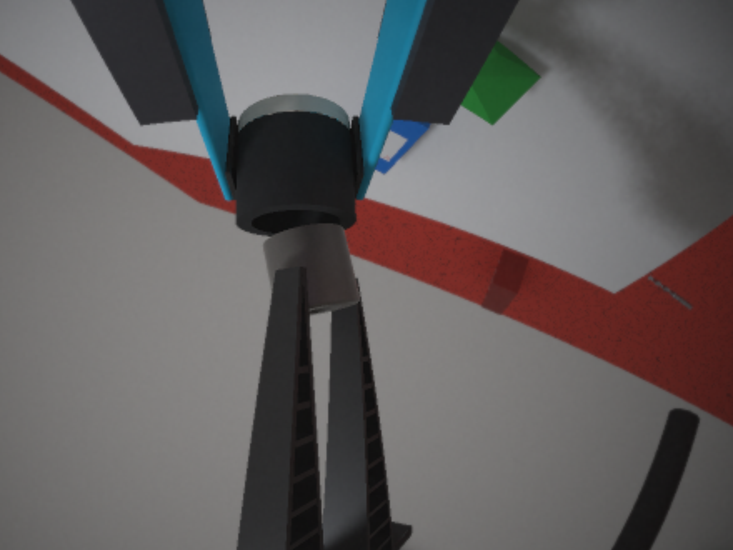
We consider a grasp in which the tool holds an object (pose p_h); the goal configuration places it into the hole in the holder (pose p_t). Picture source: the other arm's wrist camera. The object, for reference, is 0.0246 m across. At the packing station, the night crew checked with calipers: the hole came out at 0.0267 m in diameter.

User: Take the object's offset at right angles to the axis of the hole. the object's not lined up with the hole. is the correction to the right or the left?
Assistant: to the left
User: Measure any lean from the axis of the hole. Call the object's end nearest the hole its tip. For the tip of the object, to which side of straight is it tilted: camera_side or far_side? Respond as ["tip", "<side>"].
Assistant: ["tip", "far_side"]
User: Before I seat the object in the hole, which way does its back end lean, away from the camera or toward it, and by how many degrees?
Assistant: Toward the camera, by 3 degrees.
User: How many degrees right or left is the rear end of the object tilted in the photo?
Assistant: 10° right.
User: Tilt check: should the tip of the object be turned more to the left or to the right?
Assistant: right
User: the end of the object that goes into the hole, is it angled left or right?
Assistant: left
